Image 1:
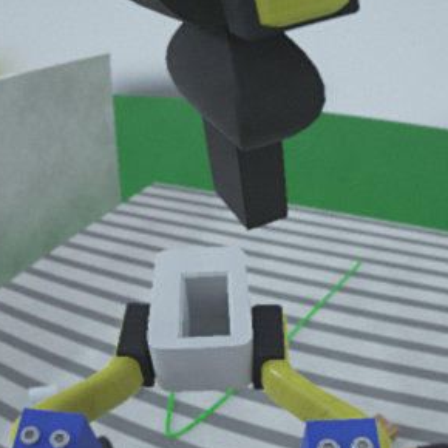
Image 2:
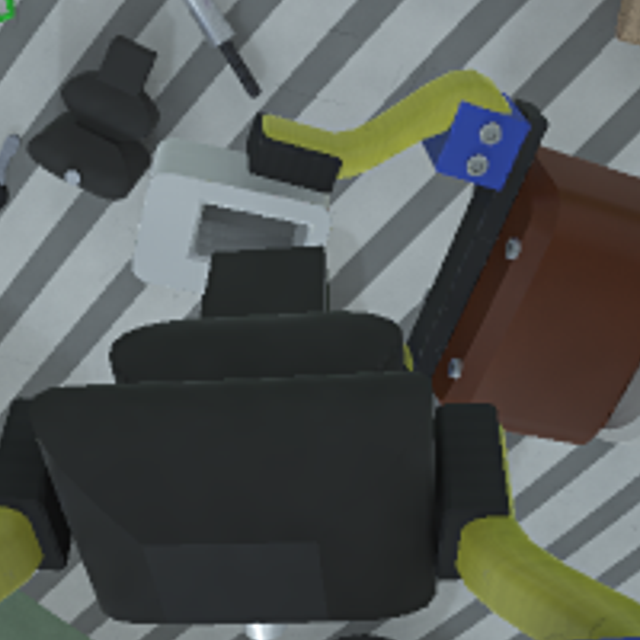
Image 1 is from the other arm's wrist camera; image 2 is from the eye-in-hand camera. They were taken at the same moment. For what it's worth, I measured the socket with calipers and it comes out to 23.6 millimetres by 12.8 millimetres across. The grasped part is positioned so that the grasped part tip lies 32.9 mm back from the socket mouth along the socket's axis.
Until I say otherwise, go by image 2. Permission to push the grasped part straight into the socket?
No. Tilt the grasped part's rear end 4 deg to the right and 5 deg toward the viewer, pivoting on its tip. Roll it 20 deg clockwise, as seen from its rear end. Shift the grasped part 4.2 mm to the left and 11.5 mm away from the viewer. Then guide it straight in.

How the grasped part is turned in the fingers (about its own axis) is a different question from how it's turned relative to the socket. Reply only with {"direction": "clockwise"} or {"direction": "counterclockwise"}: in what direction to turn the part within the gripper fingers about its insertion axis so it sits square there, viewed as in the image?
{"direction": "clockwise"}

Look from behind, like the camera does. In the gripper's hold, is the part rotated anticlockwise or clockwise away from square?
It's rotated anticlockwise by 4 degrees.

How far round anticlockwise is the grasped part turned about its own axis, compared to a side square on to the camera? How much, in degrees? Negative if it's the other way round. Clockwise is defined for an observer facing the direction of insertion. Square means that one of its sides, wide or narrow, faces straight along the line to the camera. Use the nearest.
12
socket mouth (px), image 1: (205, 302)
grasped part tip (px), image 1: (249, 204)
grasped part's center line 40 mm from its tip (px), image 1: (227, 34)
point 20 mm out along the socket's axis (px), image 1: (200, 246)
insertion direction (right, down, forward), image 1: [0.00, 0.81, 0.59]
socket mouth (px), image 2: (250, 241)
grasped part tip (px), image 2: (271, 269)
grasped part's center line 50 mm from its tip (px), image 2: (250, 463)
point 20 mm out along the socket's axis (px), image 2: (250, 288)
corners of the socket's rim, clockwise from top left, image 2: (204, 204), (310, 227), (295, 277), (192, 256)
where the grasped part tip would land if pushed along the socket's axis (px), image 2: (269, 194)
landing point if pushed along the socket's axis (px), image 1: (249, 303)

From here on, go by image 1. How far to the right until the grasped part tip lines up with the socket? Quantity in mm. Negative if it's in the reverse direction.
-12.2

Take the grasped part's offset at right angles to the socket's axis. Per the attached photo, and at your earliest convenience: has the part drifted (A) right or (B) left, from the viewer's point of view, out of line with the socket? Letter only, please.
A
